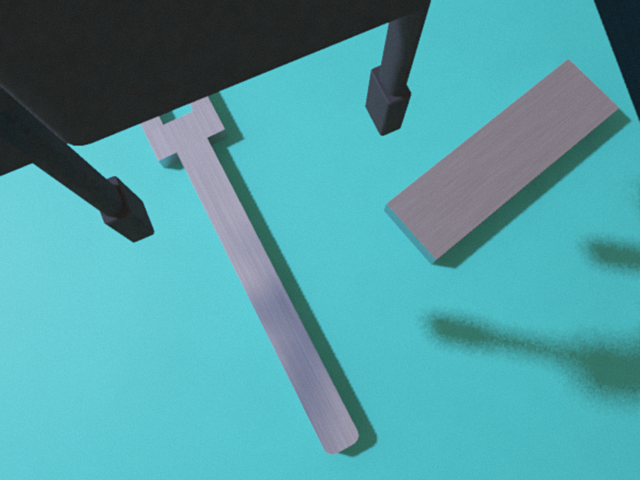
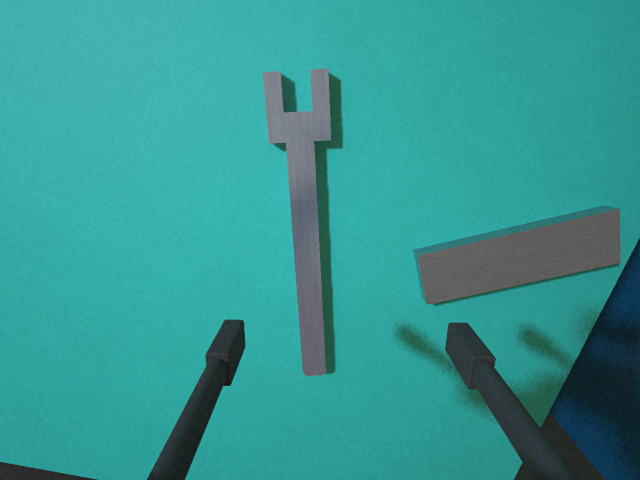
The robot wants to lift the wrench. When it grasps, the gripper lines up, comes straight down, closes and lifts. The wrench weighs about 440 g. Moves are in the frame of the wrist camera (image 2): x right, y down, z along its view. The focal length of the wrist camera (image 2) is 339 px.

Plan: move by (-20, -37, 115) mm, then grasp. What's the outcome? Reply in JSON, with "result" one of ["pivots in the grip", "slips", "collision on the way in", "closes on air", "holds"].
{"result": "holds"}

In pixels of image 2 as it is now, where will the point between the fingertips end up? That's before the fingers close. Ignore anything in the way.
(306, 243)

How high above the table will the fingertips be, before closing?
5 mm

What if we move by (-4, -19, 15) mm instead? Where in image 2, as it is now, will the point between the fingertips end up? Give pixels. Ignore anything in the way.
(333, 284)

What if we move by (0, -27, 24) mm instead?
(341, 266)

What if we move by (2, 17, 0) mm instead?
(350, 376)

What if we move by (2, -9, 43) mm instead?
(343, 295)
